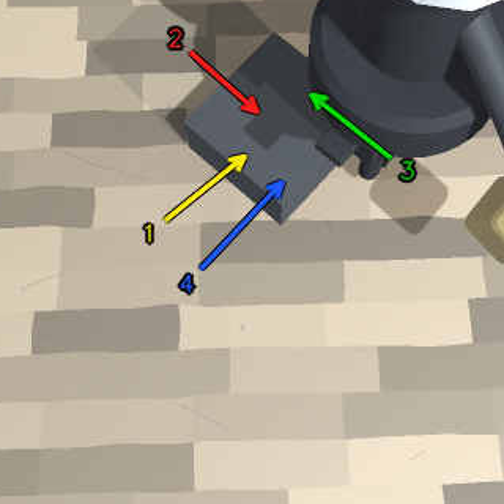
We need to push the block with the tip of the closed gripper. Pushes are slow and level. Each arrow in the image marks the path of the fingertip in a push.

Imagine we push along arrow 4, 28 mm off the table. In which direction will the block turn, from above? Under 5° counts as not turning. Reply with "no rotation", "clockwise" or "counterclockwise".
counterclockwise
